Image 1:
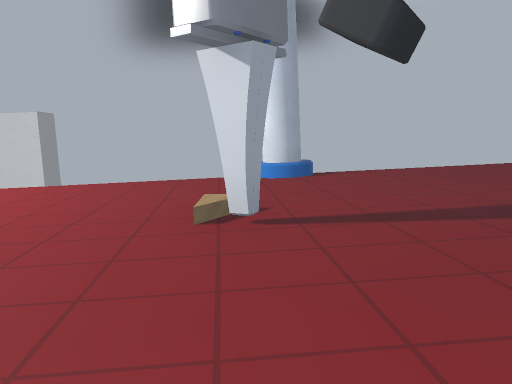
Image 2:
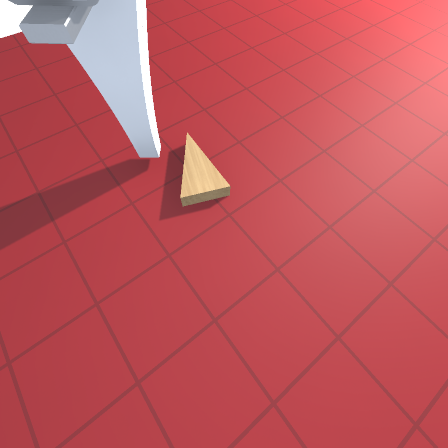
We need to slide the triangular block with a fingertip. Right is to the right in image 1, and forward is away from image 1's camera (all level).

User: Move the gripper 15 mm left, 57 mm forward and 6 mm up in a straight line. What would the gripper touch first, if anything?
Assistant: The triangular block
